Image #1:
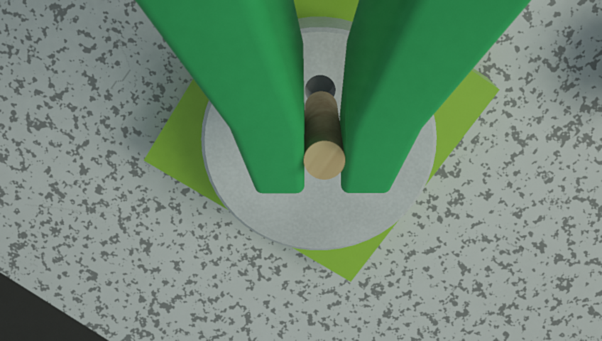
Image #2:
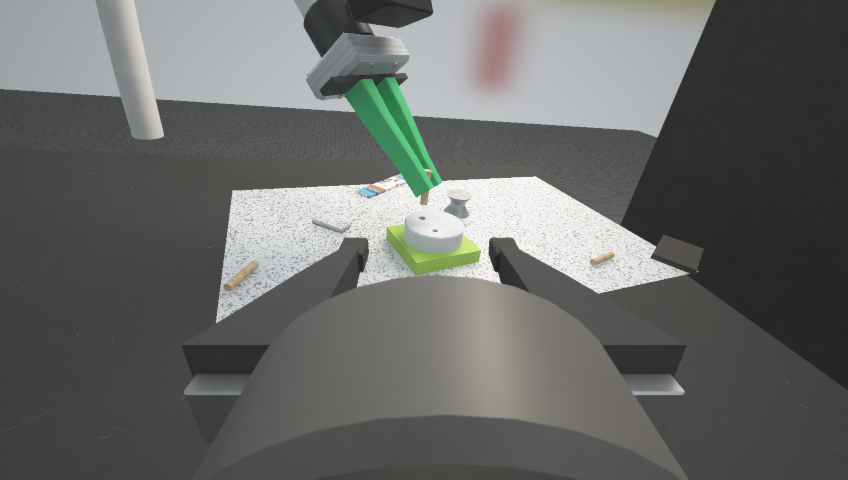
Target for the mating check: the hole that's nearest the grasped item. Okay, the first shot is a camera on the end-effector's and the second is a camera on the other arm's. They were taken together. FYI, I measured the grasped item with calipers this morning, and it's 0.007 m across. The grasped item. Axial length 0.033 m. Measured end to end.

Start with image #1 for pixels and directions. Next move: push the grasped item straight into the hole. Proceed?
Yes. It's lined up and straight, so push it straight in.
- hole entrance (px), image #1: [320, 90]
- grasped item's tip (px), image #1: [321, 107]
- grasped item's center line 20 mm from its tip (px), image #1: [322, 136]
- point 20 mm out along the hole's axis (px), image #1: [321, 114]
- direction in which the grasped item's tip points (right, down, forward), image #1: [0.01, -0.36, 0.93]
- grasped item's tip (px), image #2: [423, 204]
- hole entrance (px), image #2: [422, 218]
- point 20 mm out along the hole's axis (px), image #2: [424, 199]
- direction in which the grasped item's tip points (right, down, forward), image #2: [-0.11, 0.87, 0.49]
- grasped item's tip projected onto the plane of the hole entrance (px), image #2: [422, 218]
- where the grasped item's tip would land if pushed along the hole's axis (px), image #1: [320, 90]
